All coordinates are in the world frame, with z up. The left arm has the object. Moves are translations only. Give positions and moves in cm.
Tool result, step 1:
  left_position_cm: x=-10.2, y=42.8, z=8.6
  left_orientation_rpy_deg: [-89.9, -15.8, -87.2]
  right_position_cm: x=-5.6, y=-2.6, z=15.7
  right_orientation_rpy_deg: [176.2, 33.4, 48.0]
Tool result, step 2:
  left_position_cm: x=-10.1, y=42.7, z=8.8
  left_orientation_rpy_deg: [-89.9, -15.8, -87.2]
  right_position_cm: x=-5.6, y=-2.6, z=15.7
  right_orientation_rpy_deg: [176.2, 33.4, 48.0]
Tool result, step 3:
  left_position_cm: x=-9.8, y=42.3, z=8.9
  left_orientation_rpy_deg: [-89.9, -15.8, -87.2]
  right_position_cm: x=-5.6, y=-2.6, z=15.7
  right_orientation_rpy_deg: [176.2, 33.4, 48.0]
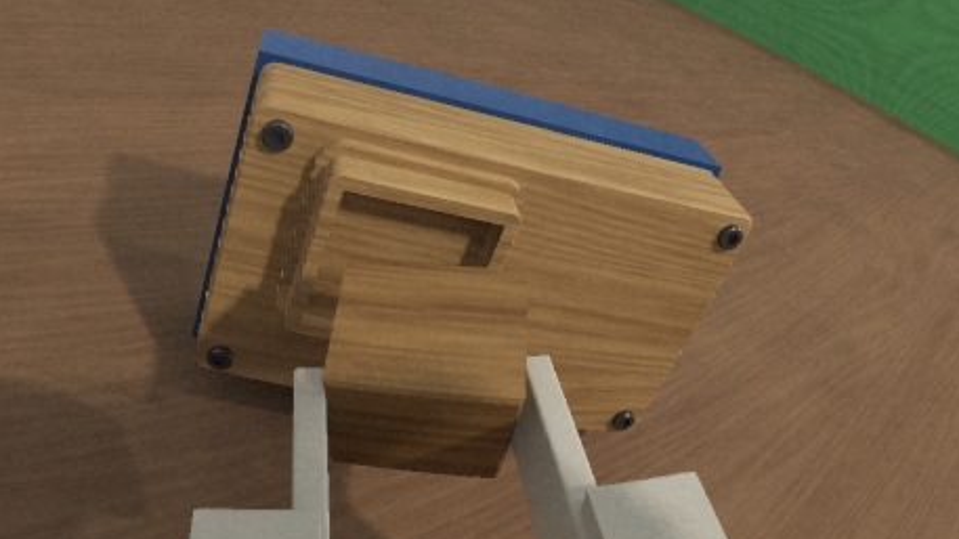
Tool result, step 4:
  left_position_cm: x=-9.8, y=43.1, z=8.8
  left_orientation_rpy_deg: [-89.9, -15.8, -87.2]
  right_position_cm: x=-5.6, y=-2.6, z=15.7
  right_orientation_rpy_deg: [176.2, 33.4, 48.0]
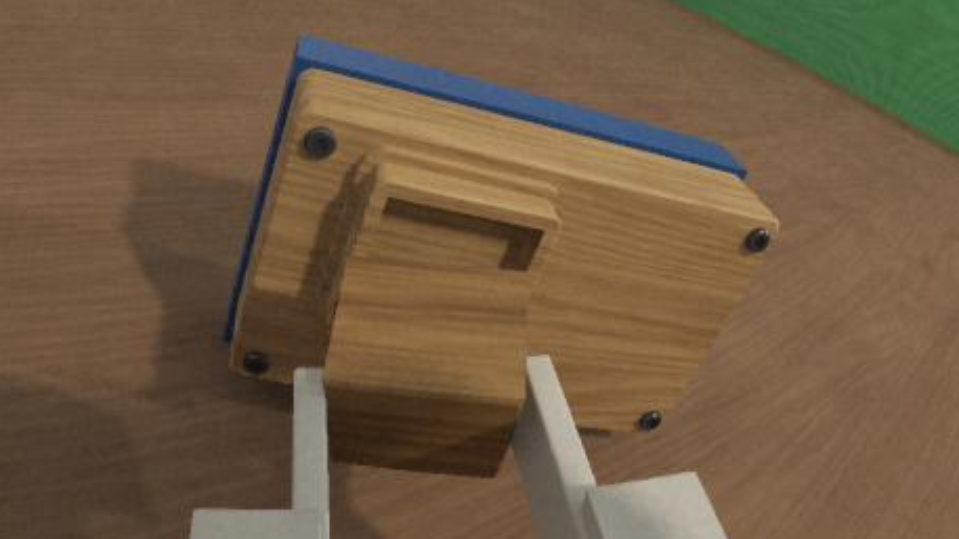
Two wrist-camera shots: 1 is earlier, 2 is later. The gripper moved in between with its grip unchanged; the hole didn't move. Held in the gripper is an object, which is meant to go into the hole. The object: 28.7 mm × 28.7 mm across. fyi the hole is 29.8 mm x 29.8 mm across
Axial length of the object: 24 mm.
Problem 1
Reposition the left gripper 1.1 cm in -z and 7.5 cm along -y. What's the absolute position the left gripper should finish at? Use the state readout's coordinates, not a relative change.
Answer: x=-9.8, y=35.6, z=7.7
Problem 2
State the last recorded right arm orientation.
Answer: [176.2, 33.4, 48.0]
